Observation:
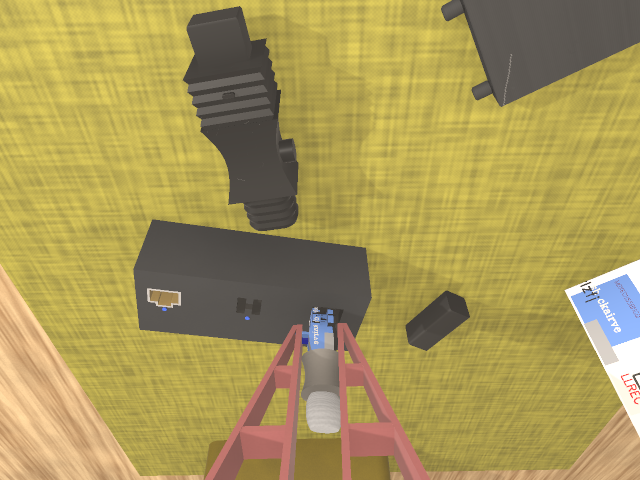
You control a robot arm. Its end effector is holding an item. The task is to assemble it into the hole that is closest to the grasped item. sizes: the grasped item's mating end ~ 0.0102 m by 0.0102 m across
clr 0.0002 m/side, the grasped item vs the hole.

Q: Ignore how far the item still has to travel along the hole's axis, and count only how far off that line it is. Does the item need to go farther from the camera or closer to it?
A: Farther from the camera, by 1.1 mm.

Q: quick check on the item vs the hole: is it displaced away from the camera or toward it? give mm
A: toward the camera, 1.1 mm

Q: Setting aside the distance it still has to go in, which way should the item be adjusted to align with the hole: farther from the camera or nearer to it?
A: Farther

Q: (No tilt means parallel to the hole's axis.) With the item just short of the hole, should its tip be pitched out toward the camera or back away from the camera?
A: Out toward the camera

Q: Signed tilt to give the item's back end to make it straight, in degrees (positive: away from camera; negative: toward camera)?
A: +2°

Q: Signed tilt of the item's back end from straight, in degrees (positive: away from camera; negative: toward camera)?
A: -2°

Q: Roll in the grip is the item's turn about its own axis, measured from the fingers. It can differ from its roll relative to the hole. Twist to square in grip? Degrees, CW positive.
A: -12°

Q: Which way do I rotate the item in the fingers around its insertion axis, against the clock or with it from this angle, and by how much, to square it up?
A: Against the clock, 12°

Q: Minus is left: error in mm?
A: -3.6 mm
